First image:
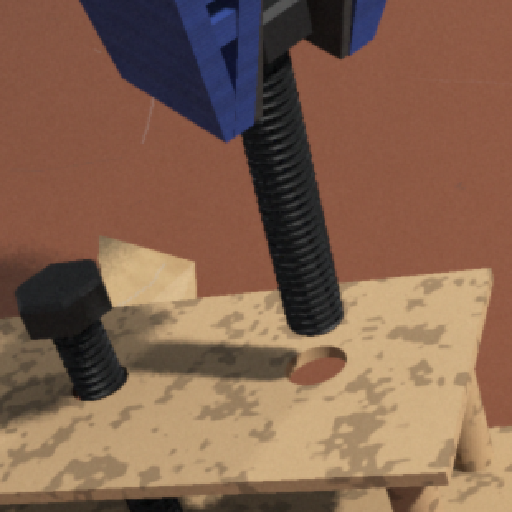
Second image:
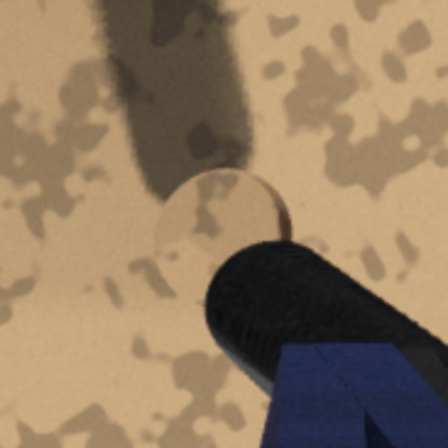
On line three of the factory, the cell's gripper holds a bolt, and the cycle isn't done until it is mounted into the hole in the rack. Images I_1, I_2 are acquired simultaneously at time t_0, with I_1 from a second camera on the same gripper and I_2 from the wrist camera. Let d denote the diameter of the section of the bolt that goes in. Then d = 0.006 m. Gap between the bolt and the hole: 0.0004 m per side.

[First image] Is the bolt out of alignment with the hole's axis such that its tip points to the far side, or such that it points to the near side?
far side
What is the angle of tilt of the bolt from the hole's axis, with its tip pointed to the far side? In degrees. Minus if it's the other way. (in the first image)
8
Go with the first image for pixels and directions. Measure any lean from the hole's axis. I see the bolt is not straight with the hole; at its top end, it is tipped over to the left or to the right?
It is tipped to the right.
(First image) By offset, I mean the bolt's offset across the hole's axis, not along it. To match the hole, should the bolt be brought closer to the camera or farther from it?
Farther
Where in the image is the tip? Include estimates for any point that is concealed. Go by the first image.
(315, 318)
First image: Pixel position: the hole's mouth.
(315, 365)
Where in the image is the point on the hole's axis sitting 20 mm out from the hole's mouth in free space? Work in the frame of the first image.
(263, 201)
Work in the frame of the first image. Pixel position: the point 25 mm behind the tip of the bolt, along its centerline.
(267, 106)
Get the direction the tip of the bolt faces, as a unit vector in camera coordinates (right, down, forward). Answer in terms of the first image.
[0.21, 0.69, 0.69]
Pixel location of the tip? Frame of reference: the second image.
(266, 301)
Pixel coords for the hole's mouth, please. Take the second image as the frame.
(222, 238)
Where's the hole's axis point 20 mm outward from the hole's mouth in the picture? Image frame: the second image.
(389, 270)
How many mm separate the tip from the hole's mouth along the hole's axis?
6.7 mm
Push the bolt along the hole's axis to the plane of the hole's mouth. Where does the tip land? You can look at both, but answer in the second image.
(219, 288)
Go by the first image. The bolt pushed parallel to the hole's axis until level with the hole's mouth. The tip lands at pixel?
(332, 370)
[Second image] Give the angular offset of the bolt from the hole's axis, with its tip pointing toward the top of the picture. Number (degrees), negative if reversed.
9
